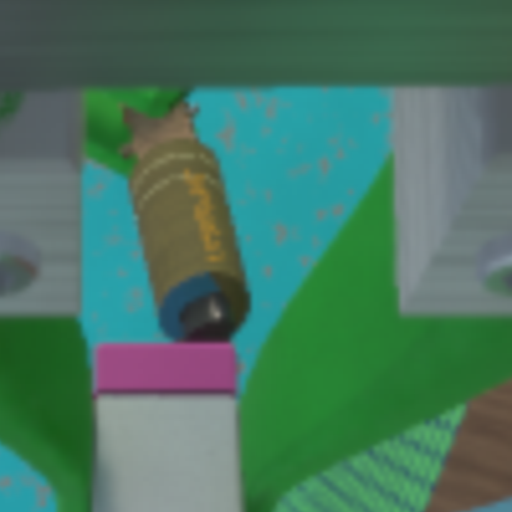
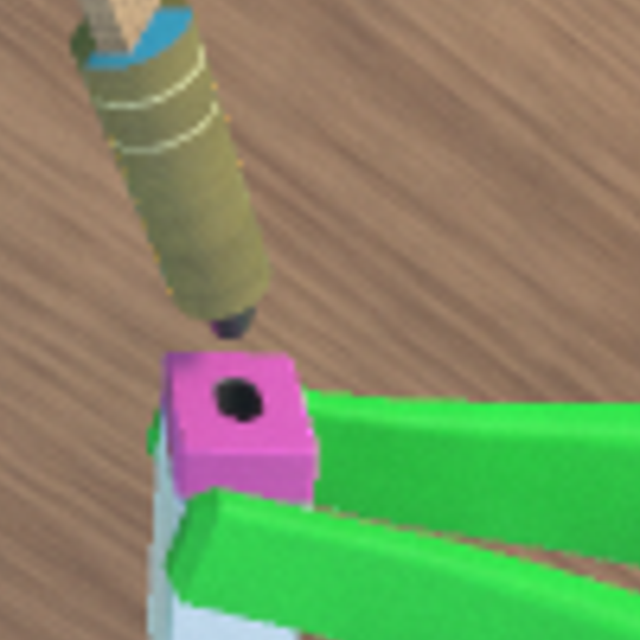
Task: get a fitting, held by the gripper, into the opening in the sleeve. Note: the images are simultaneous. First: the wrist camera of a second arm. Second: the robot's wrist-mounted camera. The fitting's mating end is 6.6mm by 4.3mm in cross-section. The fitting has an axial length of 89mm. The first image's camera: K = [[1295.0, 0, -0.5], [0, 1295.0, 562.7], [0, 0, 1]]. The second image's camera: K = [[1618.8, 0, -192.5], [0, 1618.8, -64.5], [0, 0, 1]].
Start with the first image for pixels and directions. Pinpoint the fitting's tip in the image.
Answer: (210, 336)
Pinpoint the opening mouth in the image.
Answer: (162, 376)
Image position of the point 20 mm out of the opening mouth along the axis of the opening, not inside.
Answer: (160, 248)
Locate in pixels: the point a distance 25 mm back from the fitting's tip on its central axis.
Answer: (186, 233)
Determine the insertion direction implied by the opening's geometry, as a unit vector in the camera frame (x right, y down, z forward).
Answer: [-0.05, 0.90, -0.44]
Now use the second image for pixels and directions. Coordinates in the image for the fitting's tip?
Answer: (234, 320)
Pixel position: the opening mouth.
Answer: (238, 398)
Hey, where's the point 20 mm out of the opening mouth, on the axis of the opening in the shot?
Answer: (251, 245)
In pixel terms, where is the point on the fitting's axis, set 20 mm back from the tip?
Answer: (185, 182)
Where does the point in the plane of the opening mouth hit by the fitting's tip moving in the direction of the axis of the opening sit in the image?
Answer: (230, 363)
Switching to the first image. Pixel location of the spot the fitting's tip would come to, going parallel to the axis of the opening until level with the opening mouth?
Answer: (211, 376)
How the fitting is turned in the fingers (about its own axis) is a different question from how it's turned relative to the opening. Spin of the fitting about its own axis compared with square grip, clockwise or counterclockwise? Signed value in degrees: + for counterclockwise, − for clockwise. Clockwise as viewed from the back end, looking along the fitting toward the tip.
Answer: -27
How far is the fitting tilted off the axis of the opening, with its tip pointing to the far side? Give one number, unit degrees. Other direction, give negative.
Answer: -19
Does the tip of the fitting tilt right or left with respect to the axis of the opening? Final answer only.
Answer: Right
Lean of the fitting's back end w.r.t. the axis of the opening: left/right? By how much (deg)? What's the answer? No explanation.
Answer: 6° left
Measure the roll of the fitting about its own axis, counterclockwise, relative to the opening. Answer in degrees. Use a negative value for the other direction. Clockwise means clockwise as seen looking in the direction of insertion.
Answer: -27
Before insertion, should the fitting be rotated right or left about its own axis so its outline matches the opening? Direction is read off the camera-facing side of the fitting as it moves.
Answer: Right
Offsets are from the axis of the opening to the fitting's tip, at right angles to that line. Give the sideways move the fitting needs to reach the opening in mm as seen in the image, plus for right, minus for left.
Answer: -6.0 mm
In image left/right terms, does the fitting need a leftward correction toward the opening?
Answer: Yes
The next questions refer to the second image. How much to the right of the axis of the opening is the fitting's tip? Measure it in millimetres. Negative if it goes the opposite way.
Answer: -1.1
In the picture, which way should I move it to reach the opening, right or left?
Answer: right
